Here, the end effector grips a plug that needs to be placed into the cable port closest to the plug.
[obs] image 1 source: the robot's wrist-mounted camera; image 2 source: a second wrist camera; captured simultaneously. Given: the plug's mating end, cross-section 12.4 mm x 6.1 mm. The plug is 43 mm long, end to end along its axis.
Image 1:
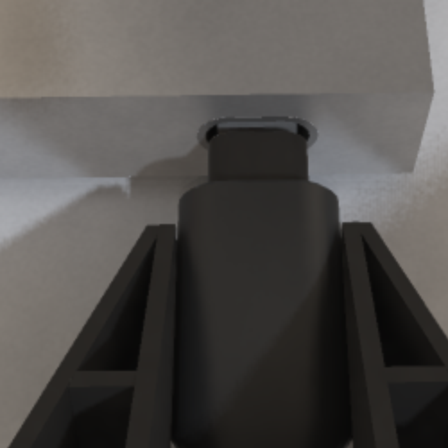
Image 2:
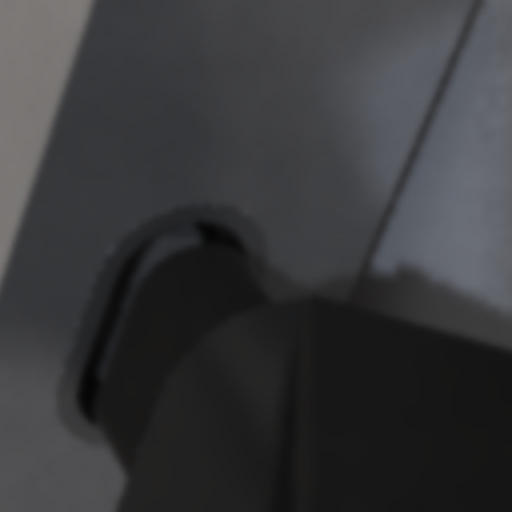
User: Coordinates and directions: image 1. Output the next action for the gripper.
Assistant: It's lined up and straight, so guide it straight in.
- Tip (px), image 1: (257, 143)
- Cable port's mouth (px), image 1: (257, 136)
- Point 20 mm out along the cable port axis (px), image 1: (259, 283)
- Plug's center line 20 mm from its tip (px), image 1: (259, 291)
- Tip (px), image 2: (169, 341)
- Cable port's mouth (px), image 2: (160, 328)
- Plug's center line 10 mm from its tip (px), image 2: (252, 479)
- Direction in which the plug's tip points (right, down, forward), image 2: [-0.42, -0.63, 0.65]
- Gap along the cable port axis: 0.0010 m
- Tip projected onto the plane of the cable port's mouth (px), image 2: (161, 328)
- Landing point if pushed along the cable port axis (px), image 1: (257, 136)
